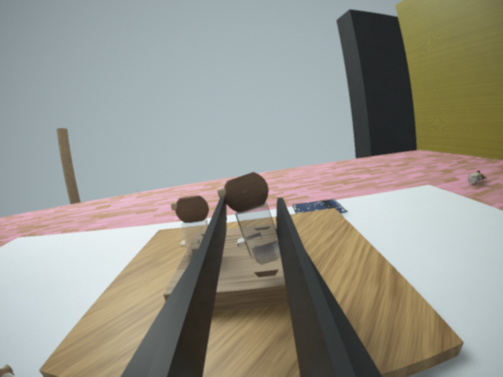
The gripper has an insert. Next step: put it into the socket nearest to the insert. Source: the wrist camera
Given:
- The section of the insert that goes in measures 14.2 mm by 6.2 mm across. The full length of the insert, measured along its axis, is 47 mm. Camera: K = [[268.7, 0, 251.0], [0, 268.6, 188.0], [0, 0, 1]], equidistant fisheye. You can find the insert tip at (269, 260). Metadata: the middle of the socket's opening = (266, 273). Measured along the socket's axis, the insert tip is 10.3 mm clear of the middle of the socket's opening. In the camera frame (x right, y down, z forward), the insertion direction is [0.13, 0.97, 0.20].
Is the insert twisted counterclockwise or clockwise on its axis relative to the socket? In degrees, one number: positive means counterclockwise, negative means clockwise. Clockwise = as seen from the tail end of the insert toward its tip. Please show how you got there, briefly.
Across its tip, its midline runs from (257, 264) to (281, 256)
Matched to the socket, that would run from (257, 264) to (281, 256)
So it's rolled about 0°
=> 0

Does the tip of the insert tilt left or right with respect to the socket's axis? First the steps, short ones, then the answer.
Tip at (269, 260)
30 mm back along its center line: (250, 207)
If it were straight, that would be at (262, 206)
The difference has a component of 11.8 px left
At about 2.01 px/mm, that's 11.8 / 2.01 = 5.9 mm
Its tail end leans asin(5.9 / 30) = 11° that way, so its tip points right
=> Right

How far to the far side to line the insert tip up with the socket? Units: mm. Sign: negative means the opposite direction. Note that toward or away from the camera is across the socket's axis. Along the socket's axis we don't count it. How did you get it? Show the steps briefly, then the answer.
Tip at (269, 260), socket at (266, 273)
Gap along the axis ≈ 10.3 mm
Pushed straight in, it lands at (271, 277)
Its miss has a component of 3.9 px to the near side
Scale that way ≈ 0.91 px/mm
Offset = 3.9 / 0.91 = 4.3 mm
=> 4.3

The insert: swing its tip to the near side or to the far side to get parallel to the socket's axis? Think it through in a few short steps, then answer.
Tip at (269, 260)
30 mm back along its center line: (250, 207)
If it were straight, that would be at (262, 206)
The difference has a component of 2.0 px to the far side
At about 0.55 px/mm, that's 2.0 / 0.55 = 3.6 mm
Its tail end leans asin(3.6 / 30) = 7° that way, so its tip points to the near side
=> Far side

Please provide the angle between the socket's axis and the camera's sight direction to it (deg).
60°
